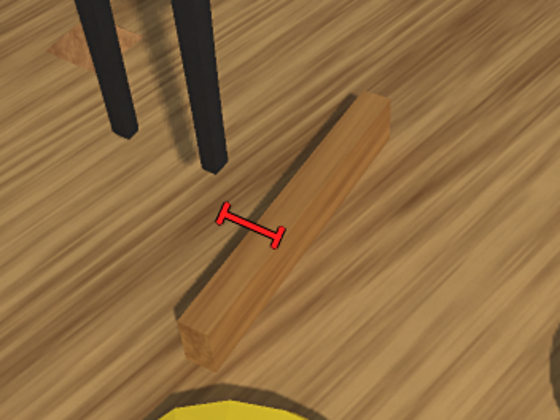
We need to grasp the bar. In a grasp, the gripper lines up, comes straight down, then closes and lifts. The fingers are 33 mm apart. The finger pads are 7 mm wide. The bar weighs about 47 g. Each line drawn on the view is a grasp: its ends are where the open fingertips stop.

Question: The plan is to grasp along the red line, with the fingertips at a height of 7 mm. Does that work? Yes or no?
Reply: No
